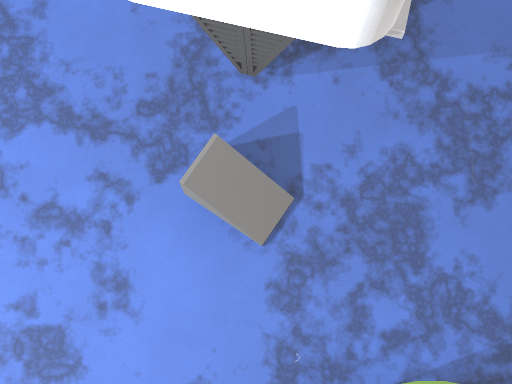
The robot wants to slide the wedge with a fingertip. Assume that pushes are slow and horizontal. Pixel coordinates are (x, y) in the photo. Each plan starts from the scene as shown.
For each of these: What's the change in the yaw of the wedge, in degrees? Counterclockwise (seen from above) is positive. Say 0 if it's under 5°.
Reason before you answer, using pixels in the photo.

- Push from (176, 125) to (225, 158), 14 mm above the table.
Center of mass: (228, 185)
Looking along the push, its line passes 8 mm left of the center of mass.
Pushing on the left turns it clockwise.
Answer: -15

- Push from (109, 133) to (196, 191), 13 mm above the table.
Center of mass: (228, 185)
Looking along the push, its line passes 11 mm right of the center of mass.
Pushing on the right turns it counterclockwise.
Answer: 23

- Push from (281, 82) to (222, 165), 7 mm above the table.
Center of mass: (228, 185)
Looking along the push, its line passes 8 mm right of the center of mass.
Pushing on the right turns it counterclockwise.
Answer: 27
